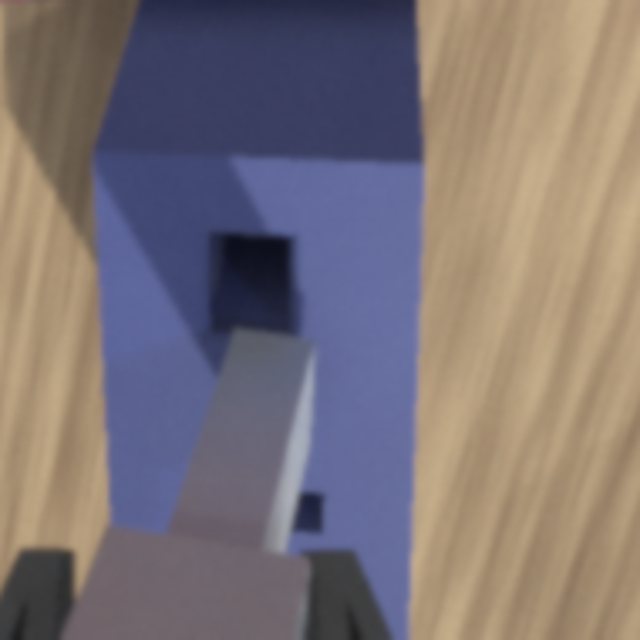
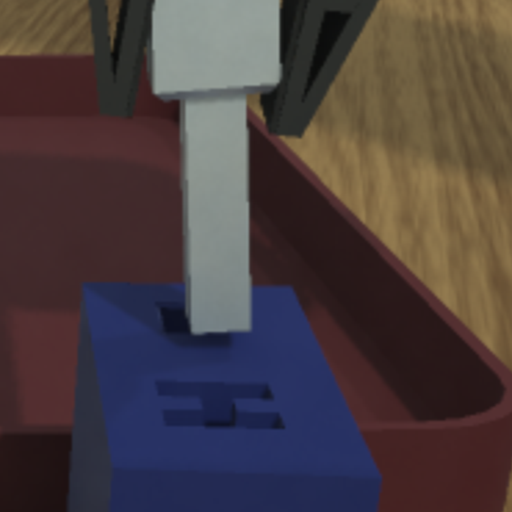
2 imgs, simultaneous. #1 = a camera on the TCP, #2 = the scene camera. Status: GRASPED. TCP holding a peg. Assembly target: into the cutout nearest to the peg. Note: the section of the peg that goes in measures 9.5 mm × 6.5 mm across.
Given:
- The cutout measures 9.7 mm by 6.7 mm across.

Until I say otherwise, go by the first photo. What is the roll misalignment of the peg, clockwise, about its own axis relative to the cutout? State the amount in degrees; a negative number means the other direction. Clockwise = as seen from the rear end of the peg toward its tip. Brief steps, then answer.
Across its tip, its midline runs from [233, 378] to [313, 390]
Matched to the cutout, that would run from [233, 379] to [313, 388]
So it's rolled about 2° clockwise
Final answer: 2

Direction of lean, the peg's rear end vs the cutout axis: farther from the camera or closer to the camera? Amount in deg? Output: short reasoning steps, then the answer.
Tip at [273, 384]
20 mm back along its center line: [227, 546]
If it were straight, that would be at [255, 573]
The difference has a component of 21.3 px closer to the camera
At about 11.24 px/mm, that's 21.3 / 11.24 = 1.9 mm
Its rear end leans asin(1.9 / 20) = 5° that way, so its tip points farther from the camera
Final answer: Closer, 5 degrees

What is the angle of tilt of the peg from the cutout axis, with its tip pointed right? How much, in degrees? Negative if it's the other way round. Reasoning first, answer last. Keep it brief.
Tip at [273, 384]
20 mm back along its center line: [227, 546]
If it were straight, that would be at [255, 573]
The difference has a component of 31.3 px left
At about 14.44 px/mm, that's 31.3 / 14.44 = 2.2 mm
Its rear end leans asin(2.2 / 20) = 6° that way, so its tip points right
Final answer: 6

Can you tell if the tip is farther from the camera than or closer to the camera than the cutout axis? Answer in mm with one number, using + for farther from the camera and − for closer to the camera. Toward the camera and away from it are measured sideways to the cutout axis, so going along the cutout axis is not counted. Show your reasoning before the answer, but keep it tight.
The first photo: tip at [273, 384], cutout at [249, 288]
The second photo: tip at [217, 323], cutout at [191, 318]
Let g be the gap along the axis, d the offset away from the first photo's camera, and s the offset to the right in the first photo
s ≈ 2.7 mm
In the first photo it looks 7.1 mm out along the axis: 0.59 g + 0.81 d - 0.01 s = 7.1
In the second photo it looks -0.4 mm out along the axis: 0.94 g - 0.35 d + 0.02 s = -0.4
Solving: g = 2.2 mm, d = 7.2 mm
Final answer: 7.2

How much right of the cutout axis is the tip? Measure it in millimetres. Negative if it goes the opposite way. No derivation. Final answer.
2.7

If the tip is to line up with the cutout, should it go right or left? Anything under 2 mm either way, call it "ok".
Left

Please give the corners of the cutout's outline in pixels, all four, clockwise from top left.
[207, 235], [291, 239], [291, 340], [209, 336]

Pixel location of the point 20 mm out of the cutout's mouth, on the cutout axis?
[228, 463]

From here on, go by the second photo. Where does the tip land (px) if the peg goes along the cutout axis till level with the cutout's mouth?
[215, 340]

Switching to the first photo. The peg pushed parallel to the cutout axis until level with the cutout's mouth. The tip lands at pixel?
[274, 366]

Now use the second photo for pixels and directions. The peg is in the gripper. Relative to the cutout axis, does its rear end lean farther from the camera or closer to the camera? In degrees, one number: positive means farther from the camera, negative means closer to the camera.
5
